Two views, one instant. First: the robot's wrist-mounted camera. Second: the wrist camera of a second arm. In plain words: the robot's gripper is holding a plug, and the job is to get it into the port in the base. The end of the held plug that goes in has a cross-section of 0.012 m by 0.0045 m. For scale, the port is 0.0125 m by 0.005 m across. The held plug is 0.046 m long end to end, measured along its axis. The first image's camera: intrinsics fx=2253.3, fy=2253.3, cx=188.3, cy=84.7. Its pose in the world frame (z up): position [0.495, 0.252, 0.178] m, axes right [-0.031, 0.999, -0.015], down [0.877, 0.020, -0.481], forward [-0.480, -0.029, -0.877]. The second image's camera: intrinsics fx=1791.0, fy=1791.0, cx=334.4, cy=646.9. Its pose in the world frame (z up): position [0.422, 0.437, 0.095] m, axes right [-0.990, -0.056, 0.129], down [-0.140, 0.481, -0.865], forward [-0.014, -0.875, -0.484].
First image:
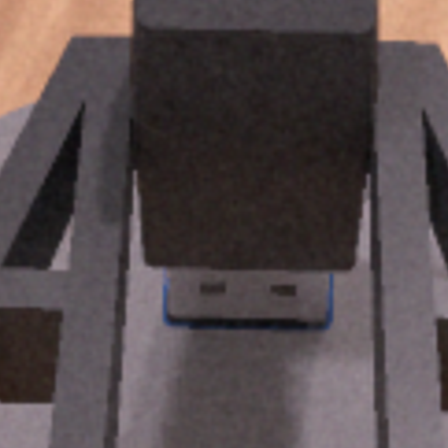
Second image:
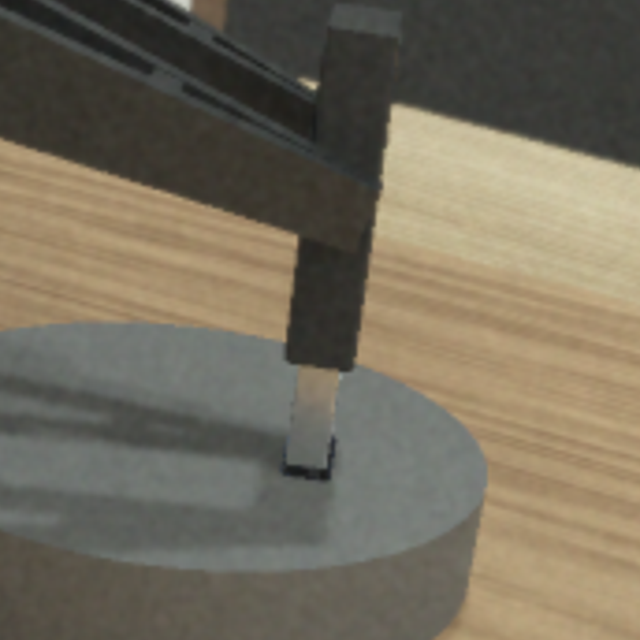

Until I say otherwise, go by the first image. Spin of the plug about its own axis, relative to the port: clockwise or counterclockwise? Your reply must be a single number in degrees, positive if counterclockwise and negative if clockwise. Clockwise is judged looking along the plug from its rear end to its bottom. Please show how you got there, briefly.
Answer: Across its bottom, its midline runs from (170, 290) to (325, 294)
Matched to the port, that would run from (170, 290) to (325, 294)
So it's rolled about 0°
Answer: 0
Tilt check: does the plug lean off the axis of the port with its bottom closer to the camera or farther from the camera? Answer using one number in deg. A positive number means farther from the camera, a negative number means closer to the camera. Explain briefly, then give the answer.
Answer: If it were straight, the plug would be seen about 23° from end-on
It's seen about 23° from end-on
Its rear end leans 23 - 23 = 0°
Answer: 0
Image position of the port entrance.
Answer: (247, 296)
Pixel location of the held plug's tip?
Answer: (247, 292)
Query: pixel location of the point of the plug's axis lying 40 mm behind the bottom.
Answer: (255, 32)
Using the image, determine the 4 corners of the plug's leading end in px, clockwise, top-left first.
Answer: (171, 263), (325, 267), (325, 321), (169, 317)
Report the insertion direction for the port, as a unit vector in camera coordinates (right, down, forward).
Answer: [0.02, 0.48, 0.88]
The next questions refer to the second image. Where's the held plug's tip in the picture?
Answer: (309, 447)
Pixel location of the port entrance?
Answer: (308, 455)
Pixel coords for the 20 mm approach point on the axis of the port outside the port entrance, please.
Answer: (331, 283)
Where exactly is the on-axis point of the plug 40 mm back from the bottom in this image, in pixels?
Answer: (357, 82)
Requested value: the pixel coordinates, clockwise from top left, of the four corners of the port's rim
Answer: (291, 431), (334, 437), (327, 481), (282, 474)
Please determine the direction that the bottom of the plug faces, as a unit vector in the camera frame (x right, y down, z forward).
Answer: [-0.13, 0.86, 0.49]
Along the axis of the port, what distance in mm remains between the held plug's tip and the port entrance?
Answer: 1.0 mm
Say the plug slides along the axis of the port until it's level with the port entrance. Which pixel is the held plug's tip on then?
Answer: (307, 455)
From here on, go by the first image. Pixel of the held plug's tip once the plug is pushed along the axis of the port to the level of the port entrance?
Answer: (247, 297)
